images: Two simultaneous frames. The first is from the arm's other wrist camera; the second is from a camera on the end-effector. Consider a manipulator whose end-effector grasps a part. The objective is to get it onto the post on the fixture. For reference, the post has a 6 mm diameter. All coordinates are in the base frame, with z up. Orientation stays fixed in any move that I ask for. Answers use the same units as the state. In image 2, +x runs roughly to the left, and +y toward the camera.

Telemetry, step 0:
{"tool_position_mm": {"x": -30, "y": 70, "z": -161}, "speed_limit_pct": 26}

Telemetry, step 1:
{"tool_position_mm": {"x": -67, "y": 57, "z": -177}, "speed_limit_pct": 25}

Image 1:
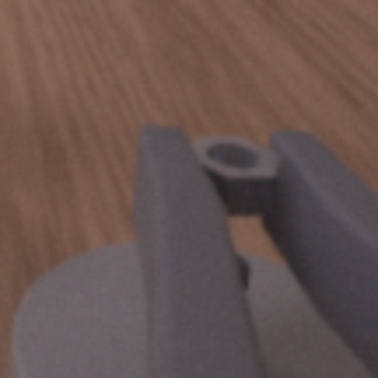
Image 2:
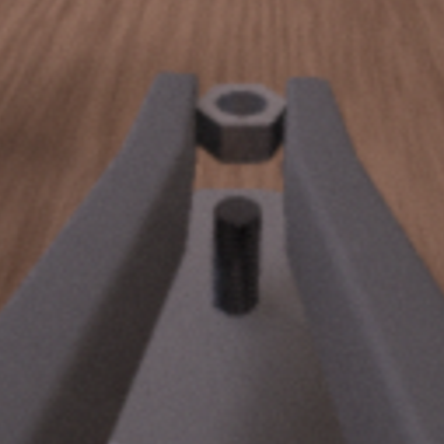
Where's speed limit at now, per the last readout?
25%

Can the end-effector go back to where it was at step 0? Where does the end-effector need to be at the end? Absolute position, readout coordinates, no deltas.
{"x": -30, "y": 70, "z": -161}
